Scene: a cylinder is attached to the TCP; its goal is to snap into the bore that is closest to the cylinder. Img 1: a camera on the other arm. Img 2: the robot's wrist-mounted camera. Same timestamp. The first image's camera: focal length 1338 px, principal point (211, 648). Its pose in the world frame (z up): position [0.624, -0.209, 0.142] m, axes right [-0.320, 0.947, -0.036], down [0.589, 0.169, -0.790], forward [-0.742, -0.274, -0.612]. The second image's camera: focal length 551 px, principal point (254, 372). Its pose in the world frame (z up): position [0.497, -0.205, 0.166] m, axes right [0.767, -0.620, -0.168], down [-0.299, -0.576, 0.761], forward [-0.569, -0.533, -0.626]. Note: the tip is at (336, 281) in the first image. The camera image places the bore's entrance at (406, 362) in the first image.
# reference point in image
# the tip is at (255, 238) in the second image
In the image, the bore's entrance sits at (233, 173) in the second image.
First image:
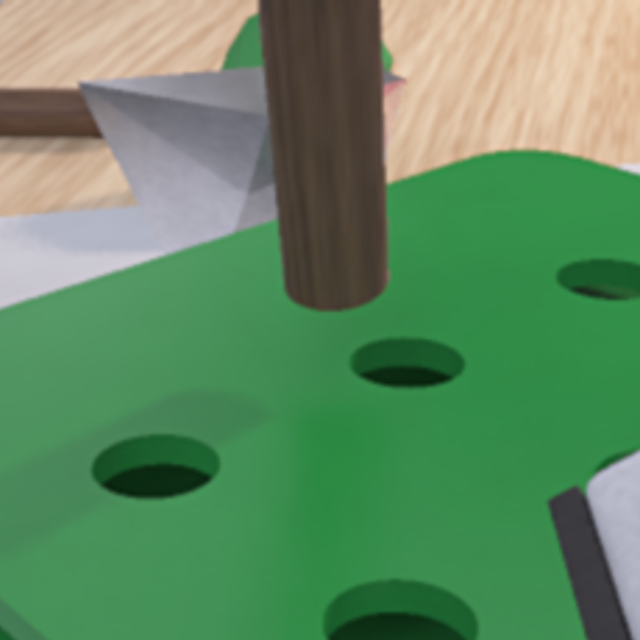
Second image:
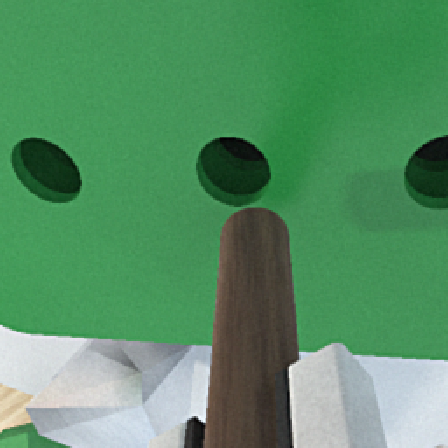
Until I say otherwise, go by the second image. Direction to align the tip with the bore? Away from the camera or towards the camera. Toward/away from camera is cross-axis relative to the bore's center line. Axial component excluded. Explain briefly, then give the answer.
The second image: tip at (255, 238), bore at (233, 173)
The first image: tip at (336, 281), bore at (406, 362)
Let g be the gap along the axis, d the offset away from the second image's camera, and s the offset to the right in the second image
s ≈ 9.5 mm
In the second image it looks 11.6 mm out along the axis: 0.54 g + 0.84 d - 0.05 s = 11.6
In the first image it looks 11.8 mm out along the axis: 0.9 g + 0.39 d - 0.18 s = 11.8
Solving: g = 12.2 mm, d = 6.5 mm
Final answer: towards

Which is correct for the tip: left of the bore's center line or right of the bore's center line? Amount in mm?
9.5 mm right

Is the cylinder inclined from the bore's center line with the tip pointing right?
no

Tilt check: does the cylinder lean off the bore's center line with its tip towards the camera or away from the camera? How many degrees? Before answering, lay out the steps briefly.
Tip at (255, 238)
50 mm back along its center line: (255, 394)
If it were straight, that would be at (208, 409)
The difference has a component of 24.4 px towards the camera
At about 3.36 px/mm, that's 24.4 / 3.36 = 7.3 mm
Its back end leans asin(7.3 / 50) = 8° that way, so its tip points away from the camera
Final answer: 8° away
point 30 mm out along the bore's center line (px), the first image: (418, 167)
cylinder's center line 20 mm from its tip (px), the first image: (328, 158)
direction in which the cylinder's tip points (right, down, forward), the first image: [0.12, 0.66, 0.74]
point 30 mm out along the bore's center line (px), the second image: (204, 252)
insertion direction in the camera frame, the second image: [0.17, -0.76, 0.63]
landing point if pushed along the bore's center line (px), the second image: (263, 208)
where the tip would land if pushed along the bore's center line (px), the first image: (334, 354)

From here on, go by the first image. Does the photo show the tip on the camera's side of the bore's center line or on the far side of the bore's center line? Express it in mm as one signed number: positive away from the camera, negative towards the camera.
2.4

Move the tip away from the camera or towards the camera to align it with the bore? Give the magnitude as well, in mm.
2.4 mm towards
